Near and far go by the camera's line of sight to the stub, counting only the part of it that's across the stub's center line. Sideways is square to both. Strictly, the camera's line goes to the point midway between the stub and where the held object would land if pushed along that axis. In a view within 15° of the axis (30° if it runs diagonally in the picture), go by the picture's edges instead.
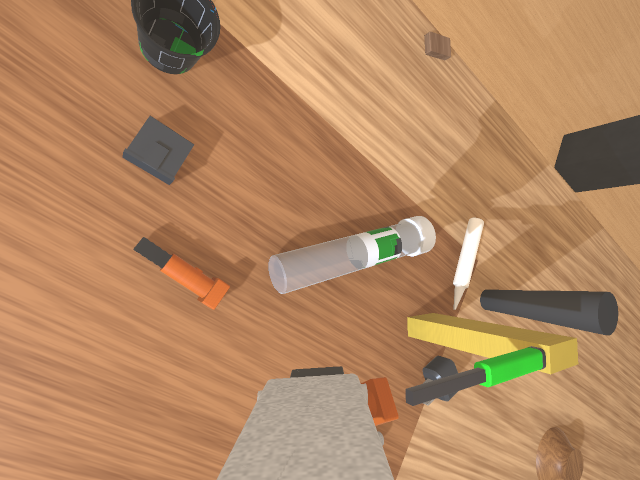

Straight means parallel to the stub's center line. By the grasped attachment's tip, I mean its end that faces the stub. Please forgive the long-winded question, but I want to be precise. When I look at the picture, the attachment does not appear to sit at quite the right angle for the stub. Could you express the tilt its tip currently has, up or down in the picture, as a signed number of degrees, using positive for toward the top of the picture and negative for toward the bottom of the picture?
-4°

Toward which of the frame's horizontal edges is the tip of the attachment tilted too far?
Toward the bottom edge

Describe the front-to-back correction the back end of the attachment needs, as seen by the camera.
Leaning away from the camera

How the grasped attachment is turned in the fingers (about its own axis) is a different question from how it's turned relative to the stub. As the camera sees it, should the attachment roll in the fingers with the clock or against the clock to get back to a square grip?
with the clock

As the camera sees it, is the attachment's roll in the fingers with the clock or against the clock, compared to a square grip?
against the clock

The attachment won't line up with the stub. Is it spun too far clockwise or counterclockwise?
It's spun 31° too far counterclockwise.

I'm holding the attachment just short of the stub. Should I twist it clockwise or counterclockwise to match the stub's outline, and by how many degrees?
Clockwise, 31 degrees.

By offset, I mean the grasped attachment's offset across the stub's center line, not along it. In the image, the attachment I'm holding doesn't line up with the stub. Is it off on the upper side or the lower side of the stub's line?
upper

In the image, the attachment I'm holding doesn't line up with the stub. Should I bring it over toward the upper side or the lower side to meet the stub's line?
lower
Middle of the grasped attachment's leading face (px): [381, 401]
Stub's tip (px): [409, 397]
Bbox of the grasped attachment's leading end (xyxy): [364, 376, 399, 426]
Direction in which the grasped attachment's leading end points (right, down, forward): [0.79, 0.13, 0.59]
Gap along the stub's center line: 16 mm
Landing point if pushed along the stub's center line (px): [408, 393]
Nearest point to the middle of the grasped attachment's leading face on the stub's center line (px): [382, 405]
